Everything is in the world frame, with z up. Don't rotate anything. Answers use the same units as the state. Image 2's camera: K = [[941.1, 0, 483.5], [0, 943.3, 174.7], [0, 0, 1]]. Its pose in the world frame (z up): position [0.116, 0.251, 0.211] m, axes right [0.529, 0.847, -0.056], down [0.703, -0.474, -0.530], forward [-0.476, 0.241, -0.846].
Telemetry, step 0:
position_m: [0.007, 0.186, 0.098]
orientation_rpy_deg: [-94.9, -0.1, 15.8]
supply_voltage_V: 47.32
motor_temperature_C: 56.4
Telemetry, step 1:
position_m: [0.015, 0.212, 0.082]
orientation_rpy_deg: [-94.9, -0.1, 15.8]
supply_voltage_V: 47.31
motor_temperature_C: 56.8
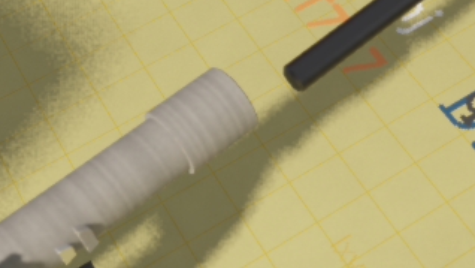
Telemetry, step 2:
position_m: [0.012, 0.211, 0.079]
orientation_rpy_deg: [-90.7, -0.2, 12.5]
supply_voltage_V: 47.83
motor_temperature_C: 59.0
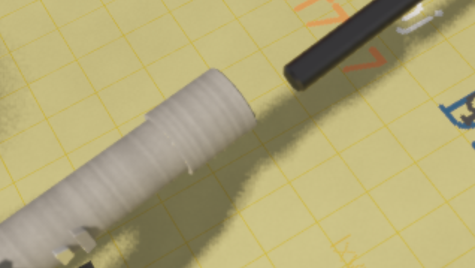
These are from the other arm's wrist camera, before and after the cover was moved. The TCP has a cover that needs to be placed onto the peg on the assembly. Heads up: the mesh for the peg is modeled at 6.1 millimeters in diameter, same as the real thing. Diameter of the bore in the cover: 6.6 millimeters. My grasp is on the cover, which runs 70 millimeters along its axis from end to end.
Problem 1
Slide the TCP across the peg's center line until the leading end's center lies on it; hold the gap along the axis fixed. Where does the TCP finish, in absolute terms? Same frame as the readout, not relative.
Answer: [0.013, 0.211, 0.074]

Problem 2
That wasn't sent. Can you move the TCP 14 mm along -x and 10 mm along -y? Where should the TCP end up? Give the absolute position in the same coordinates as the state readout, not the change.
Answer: [-0.002, 0.201, 0.079]

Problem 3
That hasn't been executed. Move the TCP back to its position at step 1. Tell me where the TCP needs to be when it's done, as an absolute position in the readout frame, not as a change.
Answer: [0.015, 0.212, 0.082]
